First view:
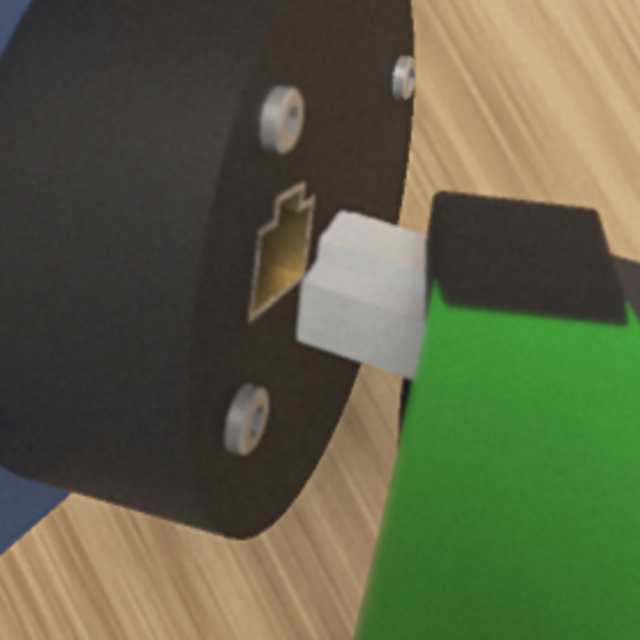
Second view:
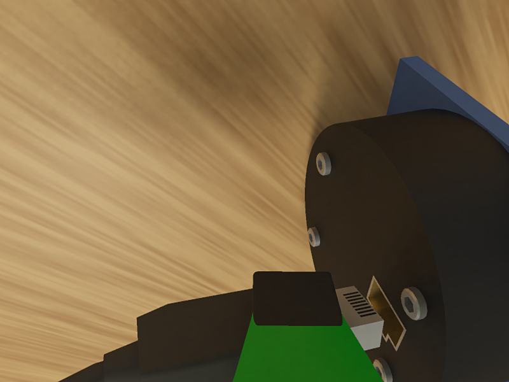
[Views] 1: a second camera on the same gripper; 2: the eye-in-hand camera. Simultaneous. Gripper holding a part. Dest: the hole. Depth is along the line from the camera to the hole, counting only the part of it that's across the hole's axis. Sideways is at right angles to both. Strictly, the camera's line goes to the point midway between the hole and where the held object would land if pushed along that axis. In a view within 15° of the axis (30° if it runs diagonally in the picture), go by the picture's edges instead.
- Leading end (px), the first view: [323, 272]
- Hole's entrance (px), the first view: [283, 254]
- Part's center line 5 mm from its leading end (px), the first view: [372, 288]
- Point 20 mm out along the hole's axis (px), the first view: [487, 298]
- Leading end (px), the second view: [367, 314]
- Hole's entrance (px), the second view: [384, 312]
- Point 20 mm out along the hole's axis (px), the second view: [295, 336]
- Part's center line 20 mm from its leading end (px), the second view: [276, 334]
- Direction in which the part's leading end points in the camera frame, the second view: [0.96, -0.12, 0.27]
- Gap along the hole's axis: 4.2 mm
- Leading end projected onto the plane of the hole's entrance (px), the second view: [385, 309]
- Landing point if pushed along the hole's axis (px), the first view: [282, 263]
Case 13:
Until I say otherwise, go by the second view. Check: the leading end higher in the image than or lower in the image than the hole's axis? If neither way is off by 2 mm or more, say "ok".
ok
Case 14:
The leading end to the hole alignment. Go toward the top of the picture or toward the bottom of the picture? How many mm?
Down, 0.4 mm
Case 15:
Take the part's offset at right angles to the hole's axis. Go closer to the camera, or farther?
Farther.
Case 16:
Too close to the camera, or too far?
Too close.
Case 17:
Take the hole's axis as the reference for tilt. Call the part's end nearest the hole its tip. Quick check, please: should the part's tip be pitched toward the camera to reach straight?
Yes
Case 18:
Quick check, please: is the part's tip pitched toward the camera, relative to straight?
No
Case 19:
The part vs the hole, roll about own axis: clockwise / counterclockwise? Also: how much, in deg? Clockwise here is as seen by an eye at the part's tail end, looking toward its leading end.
Counterclockwise, 18°
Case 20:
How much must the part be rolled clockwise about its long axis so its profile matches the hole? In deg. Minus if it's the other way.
18
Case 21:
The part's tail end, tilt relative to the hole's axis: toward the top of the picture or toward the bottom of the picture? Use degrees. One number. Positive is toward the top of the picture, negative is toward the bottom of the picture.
2
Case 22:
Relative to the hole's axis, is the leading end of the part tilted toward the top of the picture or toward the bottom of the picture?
Down
